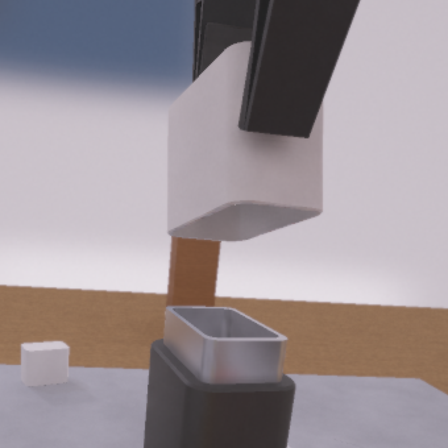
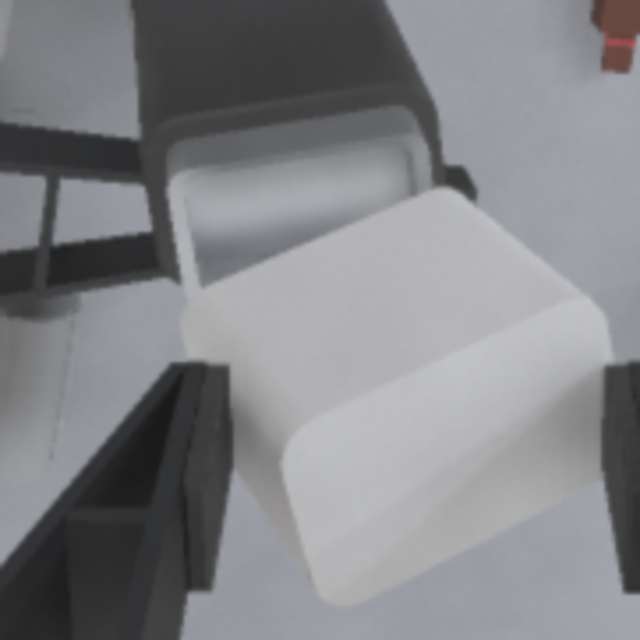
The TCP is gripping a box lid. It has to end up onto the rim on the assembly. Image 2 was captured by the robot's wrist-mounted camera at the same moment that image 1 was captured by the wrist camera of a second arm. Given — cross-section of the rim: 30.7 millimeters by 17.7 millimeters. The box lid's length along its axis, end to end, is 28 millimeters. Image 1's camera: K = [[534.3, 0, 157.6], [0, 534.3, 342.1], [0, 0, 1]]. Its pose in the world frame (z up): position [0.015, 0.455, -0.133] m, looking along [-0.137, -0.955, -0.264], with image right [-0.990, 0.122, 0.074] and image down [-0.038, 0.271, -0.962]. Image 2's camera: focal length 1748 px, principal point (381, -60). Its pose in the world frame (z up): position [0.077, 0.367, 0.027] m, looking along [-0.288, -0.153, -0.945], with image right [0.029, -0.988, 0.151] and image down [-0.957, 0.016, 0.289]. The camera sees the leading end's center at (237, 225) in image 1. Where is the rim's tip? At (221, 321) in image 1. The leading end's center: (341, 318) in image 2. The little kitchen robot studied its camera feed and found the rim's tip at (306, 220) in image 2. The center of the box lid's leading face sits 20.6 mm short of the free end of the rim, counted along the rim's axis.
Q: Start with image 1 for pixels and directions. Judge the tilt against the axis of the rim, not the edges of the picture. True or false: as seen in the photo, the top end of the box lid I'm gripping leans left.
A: True
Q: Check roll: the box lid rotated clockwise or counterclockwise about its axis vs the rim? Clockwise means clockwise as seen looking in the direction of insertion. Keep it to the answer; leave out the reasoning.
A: counterclockwise
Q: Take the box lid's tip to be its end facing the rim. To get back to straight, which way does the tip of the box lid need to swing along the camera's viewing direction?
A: Away from the camera
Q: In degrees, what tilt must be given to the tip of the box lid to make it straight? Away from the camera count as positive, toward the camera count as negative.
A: +15°
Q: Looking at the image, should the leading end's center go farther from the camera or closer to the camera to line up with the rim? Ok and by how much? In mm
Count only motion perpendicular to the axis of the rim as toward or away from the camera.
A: closer, 2 mm
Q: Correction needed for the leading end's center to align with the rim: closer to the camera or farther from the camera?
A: closer
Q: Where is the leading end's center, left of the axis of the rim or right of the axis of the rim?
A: right
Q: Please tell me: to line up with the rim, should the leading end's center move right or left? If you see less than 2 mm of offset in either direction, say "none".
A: none
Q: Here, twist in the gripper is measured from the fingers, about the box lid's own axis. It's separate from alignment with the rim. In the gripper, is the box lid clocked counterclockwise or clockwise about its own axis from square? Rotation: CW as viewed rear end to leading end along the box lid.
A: counterclockwise
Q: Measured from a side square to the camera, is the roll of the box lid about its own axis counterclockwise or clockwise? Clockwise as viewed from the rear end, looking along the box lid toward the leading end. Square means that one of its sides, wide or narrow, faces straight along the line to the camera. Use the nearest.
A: counterclockwise
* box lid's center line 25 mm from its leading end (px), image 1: (238, 106)
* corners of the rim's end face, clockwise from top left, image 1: (163, 305), (231, 307), (292, 340), (207, 340)
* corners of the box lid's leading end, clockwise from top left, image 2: (170, 300), (460, 175), (497, 335), (220, 464)
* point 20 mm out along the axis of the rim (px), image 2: (326, 302)
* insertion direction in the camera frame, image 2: [-0.15, -0.29, 0.95]
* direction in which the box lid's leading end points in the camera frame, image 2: [-0.42, -0.24, 0.88]
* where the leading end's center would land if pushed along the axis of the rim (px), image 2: (319, 232)
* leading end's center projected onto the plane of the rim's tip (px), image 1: (227, 320)
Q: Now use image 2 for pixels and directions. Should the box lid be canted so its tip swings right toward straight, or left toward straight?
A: Right
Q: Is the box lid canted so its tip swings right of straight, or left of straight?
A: Left
